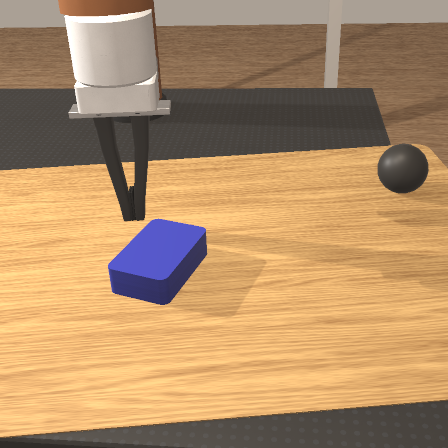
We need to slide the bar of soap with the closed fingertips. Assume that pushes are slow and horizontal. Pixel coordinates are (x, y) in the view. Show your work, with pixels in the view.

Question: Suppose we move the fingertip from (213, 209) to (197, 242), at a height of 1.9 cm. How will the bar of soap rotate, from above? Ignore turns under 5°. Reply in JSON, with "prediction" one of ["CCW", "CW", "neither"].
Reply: Center of mass: (160, 259)
Looking along the push, its line passes 2.8 cm left of the center of mass.
Pushing on the left turns it clockwise.
Answer: {"prediction": "CW"}
